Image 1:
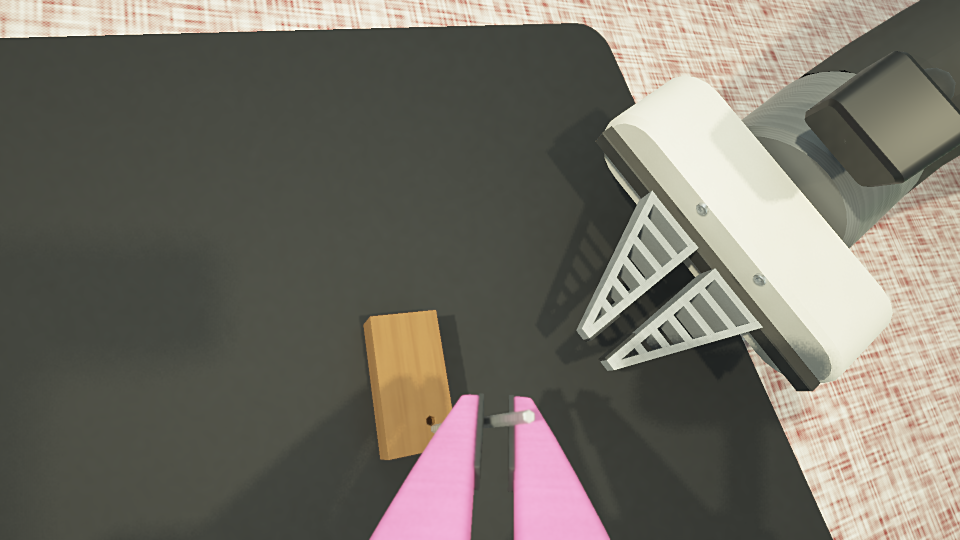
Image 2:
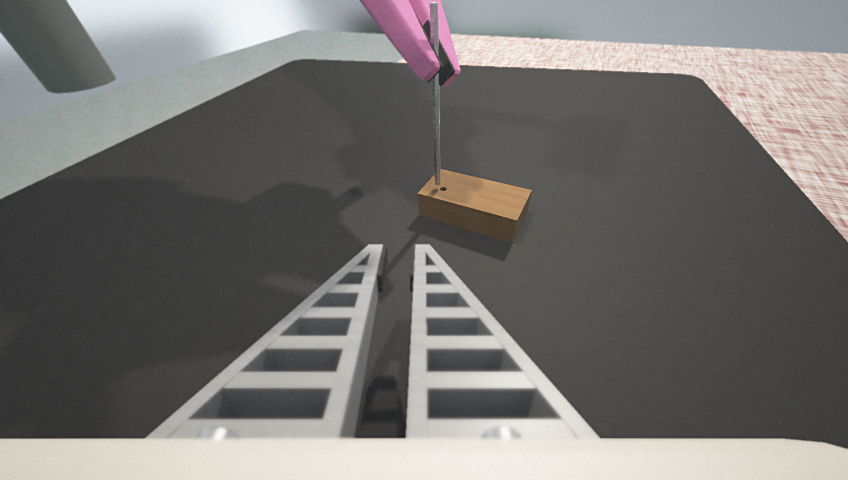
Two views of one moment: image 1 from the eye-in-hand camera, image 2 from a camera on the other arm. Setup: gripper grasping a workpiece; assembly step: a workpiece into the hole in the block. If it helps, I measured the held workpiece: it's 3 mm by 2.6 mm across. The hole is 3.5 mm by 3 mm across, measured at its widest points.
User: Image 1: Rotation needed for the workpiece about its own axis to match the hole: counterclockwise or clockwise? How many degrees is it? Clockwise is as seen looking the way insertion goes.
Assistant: Hard to tell from this view: probably between 5° counterclockwise and 33° counterclockwise. I'd look again from closer, or from another side.

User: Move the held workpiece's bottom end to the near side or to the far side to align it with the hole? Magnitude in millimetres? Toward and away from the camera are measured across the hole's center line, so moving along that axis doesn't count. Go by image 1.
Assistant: 0.2 mm to the near side

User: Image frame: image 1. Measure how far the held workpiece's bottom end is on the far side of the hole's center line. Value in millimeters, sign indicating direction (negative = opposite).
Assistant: 0.2

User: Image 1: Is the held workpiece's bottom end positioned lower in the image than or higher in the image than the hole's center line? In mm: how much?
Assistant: 2.9 mm lower

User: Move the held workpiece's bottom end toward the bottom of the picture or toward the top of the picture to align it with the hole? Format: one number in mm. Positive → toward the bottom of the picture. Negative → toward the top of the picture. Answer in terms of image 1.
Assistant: -2.9

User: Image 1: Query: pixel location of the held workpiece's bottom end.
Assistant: (434, 429)

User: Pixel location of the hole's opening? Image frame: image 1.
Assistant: (430, 420)

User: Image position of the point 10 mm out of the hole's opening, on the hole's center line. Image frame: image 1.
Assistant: (439, 419)

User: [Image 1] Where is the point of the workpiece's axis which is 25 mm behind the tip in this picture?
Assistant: (458, 425)

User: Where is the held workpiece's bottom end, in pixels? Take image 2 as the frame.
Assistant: (437, 183)

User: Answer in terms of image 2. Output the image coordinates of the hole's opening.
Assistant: (443, 188)

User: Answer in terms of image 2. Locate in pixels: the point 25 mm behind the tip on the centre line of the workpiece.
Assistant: (436, 135)

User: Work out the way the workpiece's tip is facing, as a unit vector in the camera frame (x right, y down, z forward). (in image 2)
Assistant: [0.05, 0.73, 0.69]

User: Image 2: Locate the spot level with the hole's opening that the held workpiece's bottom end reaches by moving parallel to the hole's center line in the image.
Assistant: (437, 187)

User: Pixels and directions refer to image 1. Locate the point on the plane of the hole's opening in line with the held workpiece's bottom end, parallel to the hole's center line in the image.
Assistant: (432, 429)

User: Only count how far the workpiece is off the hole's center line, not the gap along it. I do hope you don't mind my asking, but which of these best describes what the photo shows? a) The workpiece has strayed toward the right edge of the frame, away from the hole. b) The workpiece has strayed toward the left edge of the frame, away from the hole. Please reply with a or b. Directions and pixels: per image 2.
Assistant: b

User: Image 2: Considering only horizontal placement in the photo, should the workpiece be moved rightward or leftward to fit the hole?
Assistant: It should be moved rightward.
